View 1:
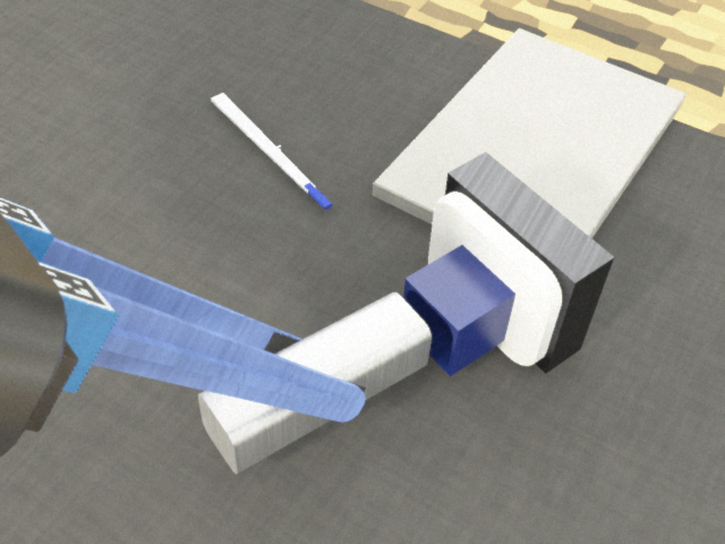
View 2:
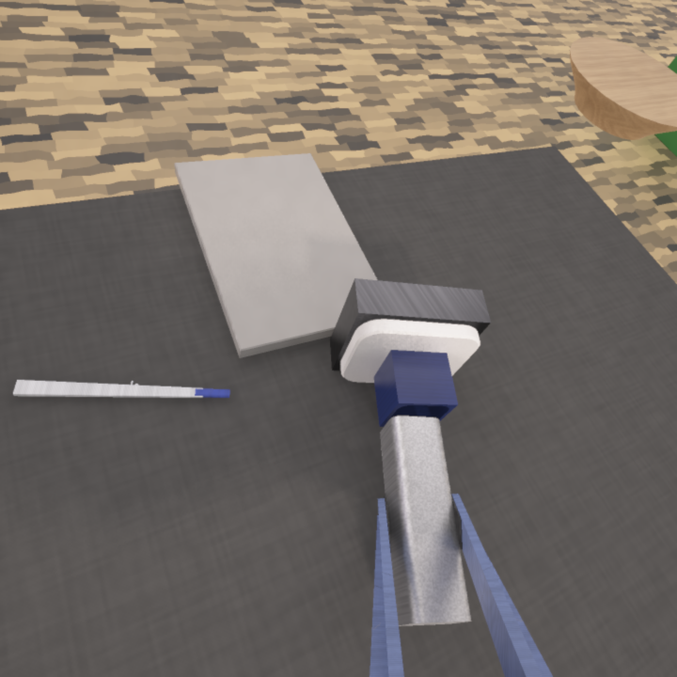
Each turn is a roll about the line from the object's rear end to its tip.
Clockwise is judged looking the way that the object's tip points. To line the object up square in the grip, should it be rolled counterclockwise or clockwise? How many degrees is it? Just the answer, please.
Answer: counterclockwise, 16.9°
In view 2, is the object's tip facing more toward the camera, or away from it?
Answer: away
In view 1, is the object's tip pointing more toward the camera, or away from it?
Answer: away
